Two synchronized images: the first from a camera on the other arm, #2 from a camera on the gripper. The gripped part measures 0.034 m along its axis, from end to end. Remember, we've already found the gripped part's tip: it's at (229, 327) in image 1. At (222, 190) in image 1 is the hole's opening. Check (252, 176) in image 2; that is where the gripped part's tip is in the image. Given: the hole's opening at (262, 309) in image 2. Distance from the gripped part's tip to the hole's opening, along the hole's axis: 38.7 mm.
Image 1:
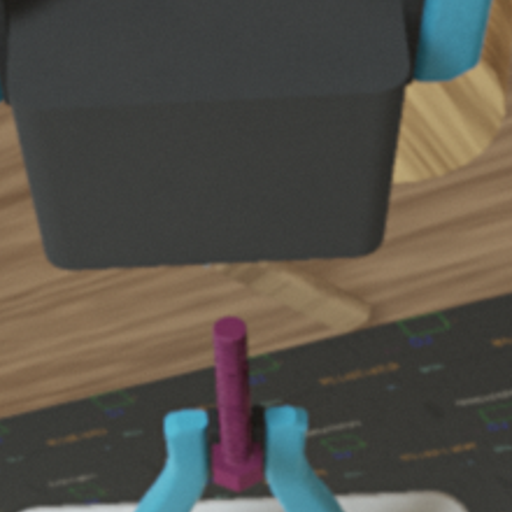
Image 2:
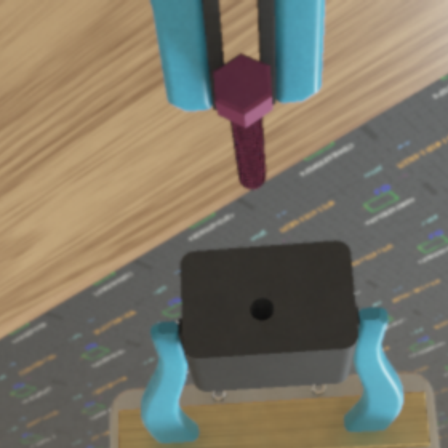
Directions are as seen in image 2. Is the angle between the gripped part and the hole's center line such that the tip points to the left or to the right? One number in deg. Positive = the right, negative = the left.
1
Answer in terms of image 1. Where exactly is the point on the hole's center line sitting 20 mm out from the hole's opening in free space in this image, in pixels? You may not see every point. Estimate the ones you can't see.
(225, 298)
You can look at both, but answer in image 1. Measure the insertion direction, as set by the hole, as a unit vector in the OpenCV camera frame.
[-0.04, -0.42, -0.91]
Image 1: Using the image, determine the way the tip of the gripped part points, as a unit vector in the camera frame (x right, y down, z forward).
[-0.07, -0.55, -0.83]
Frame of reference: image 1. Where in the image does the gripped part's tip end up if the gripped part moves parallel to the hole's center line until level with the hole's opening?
(224, 129)
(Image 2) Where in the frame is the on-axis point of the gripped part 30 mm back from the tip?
(243, 94)
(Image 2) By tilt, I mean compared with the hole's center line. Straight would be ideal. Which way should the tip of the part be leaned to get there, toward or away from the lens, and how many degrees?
Toward the lens, 9°
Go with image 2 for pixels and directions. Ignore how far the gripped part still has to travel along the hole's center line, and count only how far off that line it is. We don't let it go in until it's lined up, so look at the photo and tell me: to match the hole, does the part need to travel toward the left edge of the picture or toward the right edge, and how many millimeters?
Toward the right edge, 0.6 mm
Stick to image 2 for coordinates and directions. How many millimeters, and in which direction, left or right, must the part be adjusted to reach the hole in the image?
0.6 mm, right
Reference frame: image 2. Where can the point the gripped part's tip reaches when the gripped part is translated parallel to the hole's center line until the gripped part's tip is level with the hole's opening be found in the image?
(257, 271)
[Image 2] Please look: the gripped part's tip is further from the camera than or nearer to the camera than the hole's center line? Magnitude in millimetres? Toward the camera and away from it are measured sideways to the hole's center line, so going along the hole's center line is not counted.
Further, 8.8 mm
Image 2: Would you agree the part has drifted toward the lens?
No
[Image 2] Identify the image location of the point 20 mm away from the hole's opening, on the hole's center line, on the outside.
(260, 269)
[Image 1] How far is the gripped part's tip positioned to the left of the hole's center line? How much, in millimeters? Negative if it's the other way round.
-0.4
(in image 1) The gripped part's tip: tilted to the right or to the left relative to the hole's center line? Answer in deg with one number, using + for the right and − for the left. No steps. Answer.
-1
